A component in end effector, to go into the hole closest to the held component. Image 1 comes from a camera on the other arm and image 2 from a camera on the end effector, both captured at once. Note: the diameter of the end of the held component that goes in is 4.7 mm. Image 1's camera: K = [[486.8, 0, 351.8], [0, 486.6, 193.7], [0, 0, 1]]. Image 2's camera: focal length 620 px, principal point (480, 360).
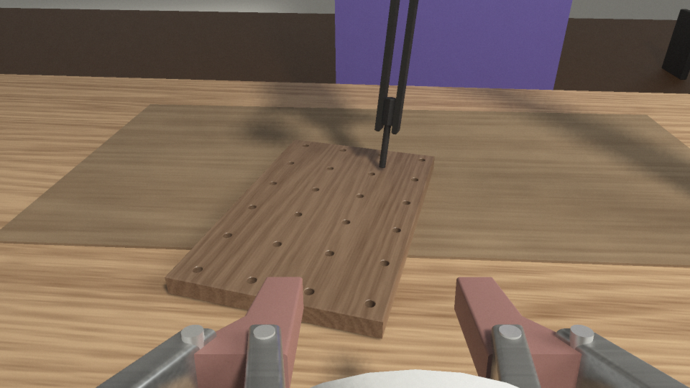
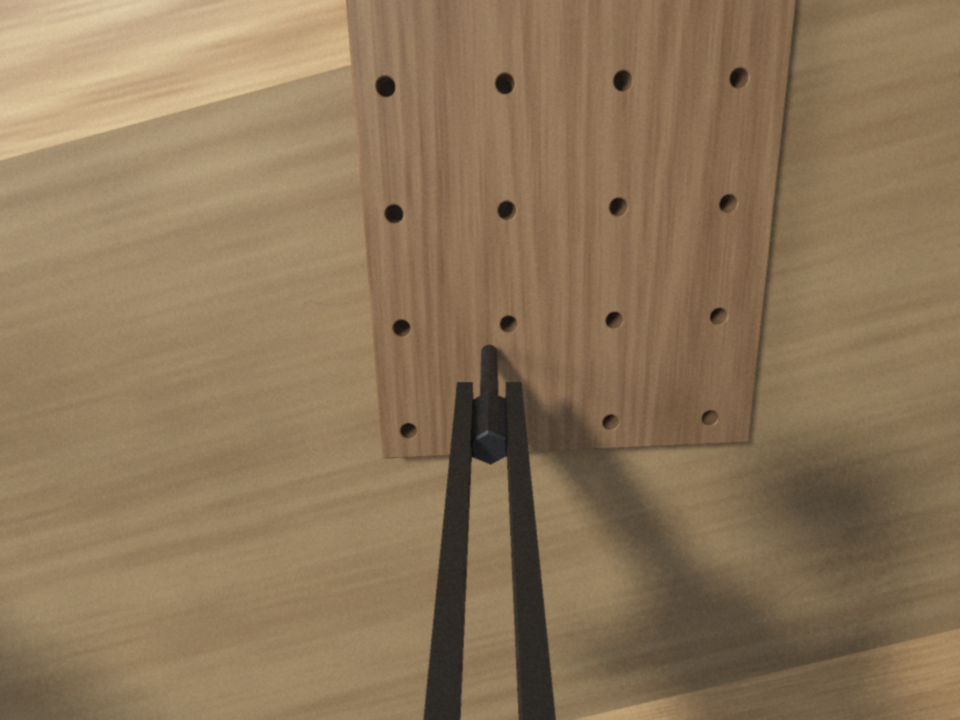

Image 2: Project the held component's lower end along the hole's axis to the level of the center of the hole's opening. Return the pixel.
(488, 349)
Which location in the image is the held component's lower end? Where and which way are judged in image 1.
(382, 167)
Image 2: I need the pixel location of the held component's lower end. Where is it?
(489, 351)
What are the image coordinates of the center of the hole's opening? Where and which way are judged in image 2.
(508, 324)
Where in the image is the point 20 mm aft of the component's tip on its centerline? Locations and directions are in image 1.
(385, 140)
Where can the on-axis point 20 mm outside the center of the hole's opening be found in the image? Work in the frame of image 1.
(372, 147)
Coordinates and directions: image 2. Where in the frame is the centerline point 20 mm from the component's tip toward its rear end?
(489, 384)
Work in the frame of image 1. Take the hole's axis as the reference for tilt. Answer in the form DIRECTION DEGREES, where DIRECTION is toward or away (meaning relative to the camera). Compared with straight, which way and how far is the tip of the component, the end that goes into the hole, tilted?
toward 8
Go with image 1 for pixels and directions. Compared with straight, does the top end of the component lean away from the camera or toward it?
away
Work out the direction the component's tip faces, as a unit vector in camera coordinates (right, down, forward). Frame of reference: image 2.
[0.01, -0.43, 0.90]
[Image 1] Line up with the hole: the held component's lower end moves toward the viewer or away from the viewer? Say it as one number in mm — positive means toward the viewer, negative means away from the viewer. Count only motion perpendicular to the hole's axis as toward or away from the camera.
5.7
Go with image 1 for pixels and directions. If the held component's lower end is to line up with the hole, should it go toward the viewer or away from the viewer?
Toward
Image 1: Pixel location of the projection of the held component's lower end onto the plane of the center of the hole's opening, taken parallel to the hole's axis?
(382, 170)
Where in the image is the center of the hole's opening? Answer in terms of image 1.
(371, 173)
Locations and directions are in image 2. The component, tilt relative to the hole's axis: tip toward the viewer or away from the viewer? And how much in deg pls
8° toward
